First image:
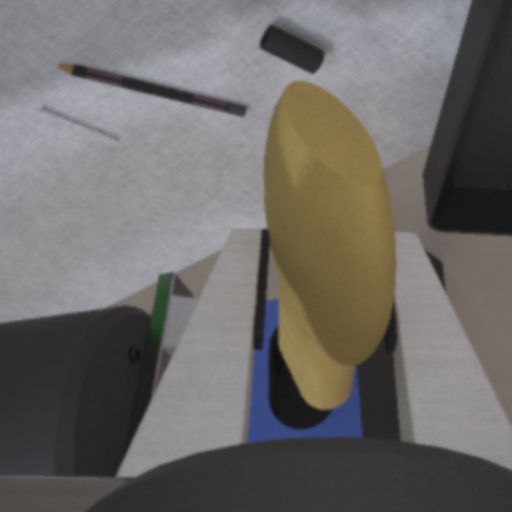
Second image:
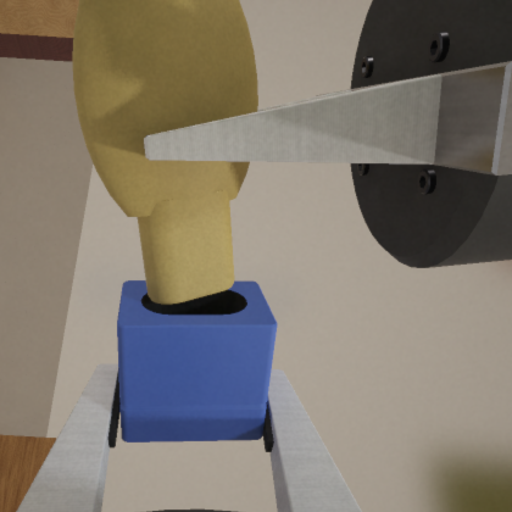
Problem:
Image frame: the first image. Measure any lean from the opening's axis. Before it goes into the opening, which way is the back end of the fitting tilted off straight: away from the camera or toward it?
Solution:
The back end is tilted 6° away from the camera.

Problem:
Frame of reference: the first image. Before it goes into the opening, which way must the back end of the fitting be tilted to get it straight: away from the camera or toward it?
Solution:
The back end must be tilted 6° toward the camera.

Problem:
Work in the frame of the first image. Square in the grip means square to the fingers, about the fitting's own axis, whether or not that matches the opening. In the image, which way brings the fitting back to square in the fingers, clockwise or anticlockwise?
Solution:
clockwise

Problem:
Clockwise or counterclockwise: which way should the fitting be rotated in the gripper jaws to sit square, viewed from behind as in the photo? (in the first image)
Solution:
Clockwise

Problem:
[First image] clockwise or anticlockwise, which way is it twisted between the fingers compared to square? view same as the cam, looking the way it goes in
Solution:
anticlockwise

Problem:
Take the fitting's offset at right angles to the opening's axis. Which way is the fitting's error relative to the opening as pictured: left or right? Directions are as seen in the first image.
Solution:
Right

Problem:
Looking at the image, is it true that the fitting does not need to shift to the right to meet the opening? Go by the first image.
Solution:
Yes

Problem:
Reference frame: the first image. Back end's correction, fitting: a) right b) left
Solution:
b

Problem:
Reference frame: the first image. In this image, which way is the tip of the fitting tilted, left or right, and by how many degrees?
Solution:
Left, 6 degrees

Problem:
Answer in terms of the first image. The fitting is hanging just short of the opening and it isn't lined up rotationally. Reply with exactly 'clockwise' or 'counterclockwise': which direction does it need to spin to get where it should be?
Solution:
clockwise
